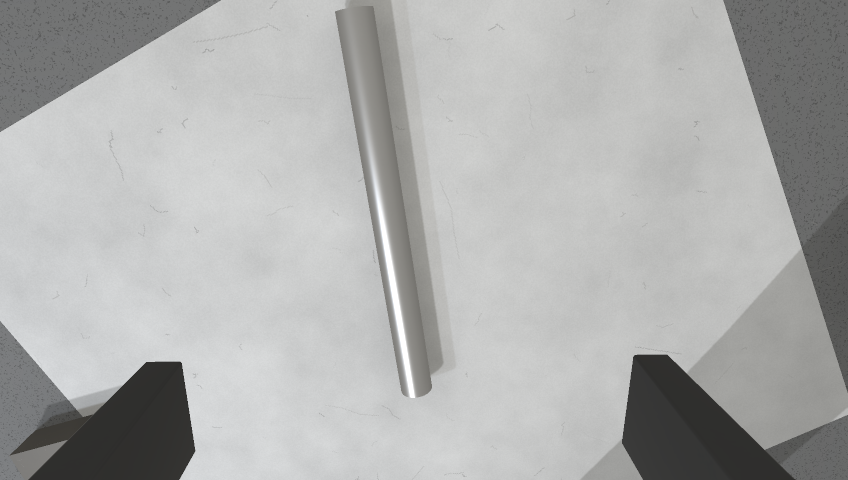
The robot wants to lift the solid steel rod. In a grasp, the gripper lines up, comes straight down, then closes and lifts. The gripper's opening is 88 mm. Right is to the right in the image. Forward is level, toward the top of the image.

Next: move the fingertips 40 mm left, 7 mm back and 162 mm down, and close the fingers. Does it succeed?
Yes

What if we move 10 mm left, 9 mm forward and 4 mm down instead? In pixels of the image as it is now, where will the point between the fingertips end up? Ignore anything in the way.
(360, 354)

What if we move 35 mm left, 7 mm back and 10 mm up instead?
(222, 471)

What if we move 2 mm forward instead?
(412, 395)

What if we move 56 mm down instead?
(409, 293)

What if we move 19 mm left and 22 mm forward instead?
(310, 307)
